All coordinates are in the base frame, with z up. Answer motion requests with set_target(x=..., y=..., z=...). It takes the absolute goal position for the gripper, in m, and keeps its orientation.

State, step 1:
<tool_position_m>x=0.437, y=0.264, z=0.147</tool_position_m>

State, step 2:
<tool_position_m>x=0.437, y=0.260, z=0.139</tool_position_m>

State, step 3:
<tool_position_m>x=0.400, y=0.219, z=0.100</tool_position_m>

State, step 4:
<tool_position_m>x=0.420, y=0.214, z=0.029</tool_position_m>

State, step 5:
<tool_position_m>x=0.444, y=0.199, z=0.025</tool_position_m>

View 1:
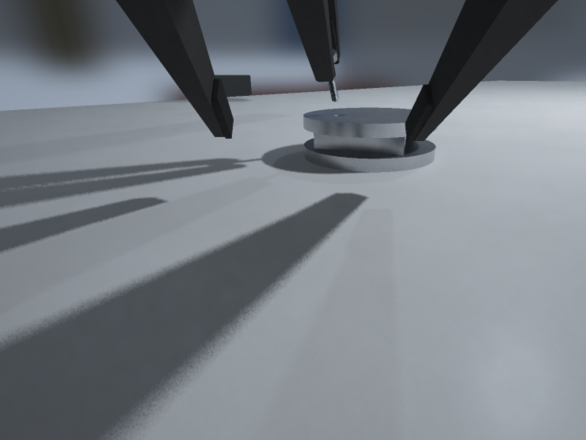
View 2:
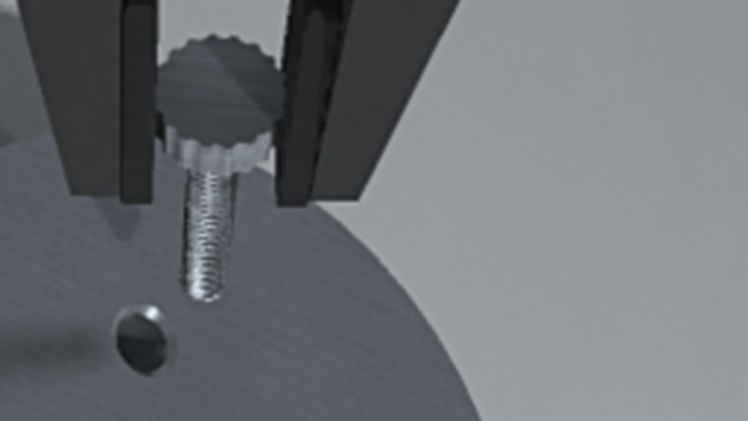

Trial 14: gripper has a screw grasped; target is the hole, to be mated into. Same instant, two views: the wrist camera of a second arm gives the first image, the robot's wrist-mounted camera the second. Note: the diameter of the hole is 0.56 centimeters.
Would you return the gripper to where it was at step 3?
set_target(x=0.400, y=0.219, z=0.100)
